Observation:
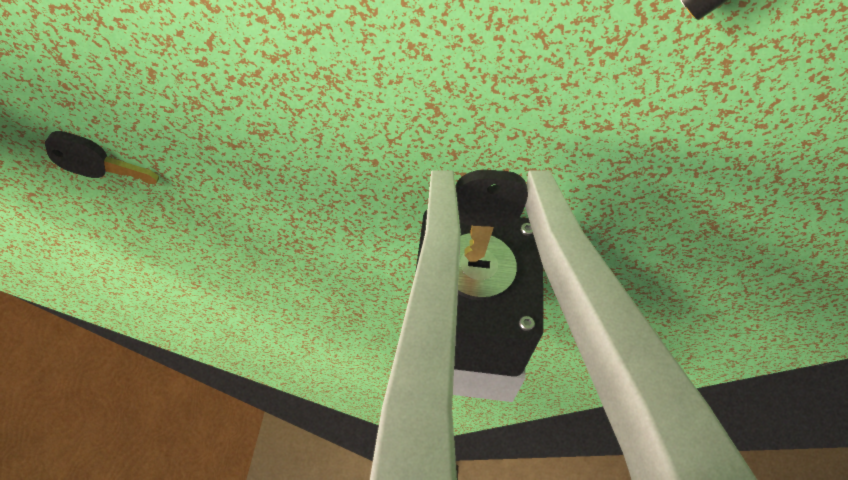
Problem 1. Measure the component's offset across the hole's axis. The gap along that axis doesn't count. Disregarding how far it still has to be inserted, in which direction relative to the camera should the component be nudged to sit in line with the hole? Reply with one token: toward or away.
away

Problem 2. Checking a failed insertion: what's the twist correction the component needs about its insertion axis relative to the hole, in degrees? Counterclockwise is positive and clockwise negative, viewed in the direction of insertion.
-7°

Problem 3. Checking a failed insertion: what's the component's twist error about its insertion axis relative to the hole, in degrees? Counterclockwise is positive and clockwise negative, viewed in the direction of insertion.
7°

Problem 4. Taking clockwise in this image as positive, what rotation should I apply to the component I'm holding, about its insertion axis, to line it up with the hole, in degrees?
+7°

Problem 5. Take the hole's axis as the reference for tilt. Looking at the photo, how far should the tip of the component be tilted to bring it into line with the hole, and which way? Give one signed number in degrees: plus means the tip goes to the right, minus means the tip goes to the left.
2°

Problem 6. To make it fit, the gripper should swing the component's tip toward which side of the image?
Right

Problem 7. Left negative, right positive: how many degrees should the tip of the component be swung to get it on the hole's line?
2°

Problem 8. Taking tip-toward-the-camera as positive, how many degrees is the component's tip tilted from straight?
3 degrees

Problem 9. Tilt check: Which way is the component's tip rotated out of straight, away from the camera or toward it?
The tip is rotated 3° toward the camera.

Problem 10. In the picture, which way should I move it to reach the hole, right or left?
right
